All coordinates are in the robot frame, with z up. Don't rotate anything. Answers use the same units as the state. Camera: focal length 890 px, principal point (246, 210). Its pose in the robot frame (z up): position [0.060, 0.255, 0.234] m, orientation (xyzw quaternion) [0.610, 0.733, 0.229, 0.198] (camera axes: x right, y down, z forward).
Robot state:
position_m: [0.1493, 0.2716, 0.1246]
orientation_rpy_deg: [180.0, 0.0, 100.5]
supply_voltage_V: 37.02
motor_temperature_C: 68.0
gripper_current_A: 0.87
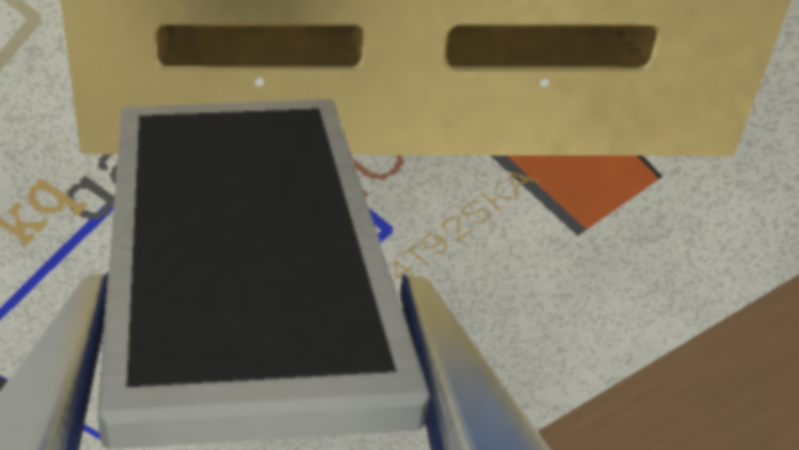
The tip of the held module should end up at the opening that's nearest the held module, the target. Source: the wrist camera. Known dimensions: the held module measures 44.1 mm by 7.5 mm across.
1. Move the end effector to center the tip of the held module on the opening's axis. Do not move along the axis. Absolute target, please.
[0.1432, 0.2771, 0.1246]
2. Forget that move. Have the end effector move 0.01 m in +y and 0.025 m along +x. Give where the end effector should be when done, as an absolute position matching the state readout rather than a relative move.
[0.1743, 0.2816, 0.1246]
